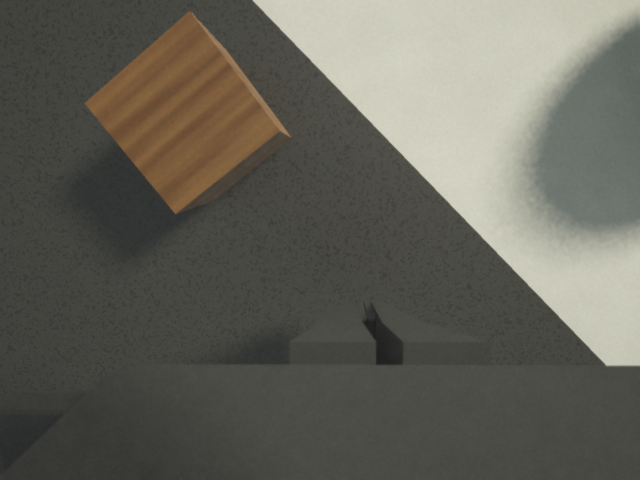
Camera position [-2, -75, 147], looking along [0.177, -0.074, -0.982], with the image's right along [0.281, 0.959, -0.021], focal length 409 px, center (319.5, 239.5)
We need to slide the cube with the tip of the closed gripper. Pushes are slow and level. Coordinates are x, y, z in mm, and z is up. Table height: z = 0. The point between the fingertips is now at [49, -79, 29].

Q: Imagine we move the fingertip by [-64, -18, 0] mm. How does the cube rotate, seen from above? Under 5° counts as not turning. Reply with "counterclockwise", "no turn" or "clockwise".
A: counterclockwise
